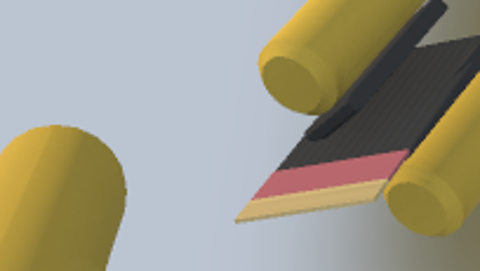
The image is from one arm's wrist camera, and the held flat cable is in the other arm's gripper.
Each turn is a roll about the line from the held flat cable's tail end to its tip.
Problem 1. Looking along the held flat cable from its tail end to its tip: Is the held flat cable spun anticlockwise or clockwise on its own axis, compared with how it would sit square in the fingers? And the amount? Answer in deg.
27° anticlockwise
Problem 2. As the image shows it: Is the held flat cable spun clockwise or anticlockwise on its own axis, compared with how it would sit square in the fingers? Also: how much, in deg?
27° clockwise
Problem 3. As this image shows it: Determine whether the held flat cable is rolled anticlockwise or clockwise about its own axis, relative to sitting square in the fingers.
clockwise
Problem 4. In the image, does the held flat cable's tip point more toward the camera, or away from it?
toward
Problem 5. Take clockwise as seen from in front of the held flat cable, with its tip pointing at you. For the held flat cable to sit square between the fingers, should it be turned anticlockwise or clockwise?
anticlockwise
